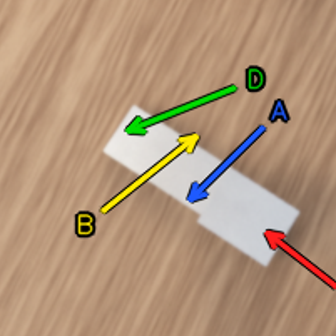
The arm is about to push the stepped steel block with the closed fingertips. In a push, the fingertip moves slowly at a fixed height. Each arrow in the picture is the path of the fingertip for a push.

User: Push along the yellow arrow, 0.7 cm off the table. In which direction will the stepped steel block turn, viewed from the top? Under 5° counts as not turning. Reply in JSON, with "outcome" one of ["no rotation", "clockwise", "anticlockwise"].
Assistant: {"outcome": "clockwise"}

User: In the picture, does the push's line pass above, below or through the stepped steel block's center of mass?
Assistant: Above it

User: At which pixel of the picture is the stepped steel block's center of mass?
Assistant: (224, 197)

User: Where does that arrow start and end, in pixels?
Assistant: From (103, 210) to (195, 137)
